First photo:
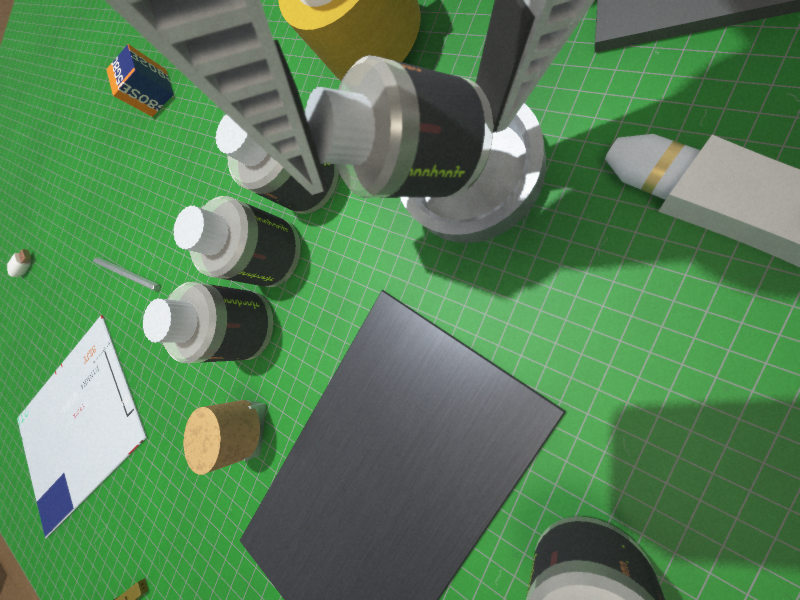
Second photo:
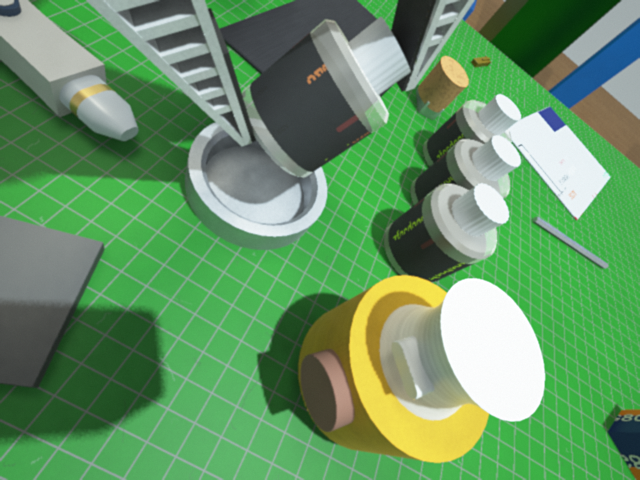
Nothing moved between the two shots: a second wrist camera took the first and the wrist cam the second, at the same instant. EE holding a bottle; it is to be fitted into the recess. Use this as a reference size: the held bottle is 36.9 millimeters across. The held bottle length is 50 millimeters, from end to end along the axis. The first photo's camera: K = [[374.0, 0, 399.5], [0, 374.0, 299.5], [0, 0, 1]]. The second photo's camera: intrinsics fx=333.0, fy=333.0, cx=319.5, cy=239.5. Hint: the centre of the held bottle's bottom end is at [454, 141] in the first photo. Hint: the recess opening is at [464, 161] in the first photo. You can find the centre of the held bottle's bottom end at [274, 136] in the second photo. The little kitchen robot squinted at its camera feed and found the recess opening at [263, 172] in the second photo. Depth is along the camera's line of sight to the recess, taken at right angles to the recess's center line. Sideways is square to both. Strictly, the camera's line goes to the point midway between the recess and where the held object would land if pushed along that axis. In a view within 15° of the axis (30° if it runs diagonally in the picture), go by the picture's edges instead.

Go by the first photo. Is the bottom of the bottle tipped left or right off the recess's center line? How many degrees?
33° right
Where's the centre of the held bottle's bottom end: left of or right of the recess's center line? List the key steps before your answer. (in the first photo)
Bottom at [454, 141], recess at [464, 161]
Gap along the axis ≈ 19.2 mm
Pushed straight in, it lands at [468, 165]
Its miss has a component of 2.1 px right
Scale that way ≈ 2.72 px/mm
Offset = 2.1 / 2.72 = 0.8 mm
=> right
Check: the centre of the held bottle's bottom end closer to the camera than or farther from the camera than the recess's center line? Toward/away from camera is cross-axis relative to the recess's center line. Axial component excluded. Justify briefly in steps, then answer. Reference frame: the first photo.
The first photo: bottom at [454, 141], recess at [464, 161]
The second photo: bottom at [274, 136], recess at [263, 172]
Let g be the gap along the axis, d the offset away from the first photo's camera, and s the offset to the right in the first photo
s ≈ 0.8 mm
In the first photo it looks 7.4 mm out along the axis: 0.5 g + 0.87 d = 7.4
In the second photo it looks 13.6 mm out along the axis: 0.65 g - 0.56 d - 0.51 s = 13.6
Solving: g = 19.3 mm, d = -2.6 mm
=> closer
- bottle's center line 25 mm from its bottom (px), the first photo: [395, 134]
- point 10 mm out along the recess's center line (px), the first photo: [456, 149]
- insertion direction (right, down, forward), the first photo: [0.42, 0.10, 0.90]
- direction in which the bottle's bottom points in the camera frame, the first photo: [0.81, -0.16, 0.57]
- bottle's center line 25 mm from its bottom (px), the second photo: [330, 94]
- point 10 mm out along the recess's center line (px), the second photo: [271, 157]
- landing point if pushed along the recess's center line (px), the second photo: [259, 167]
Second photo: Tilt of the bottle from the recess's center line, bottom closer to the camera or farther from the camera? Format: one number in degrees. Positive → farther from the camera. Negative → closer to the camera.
-23
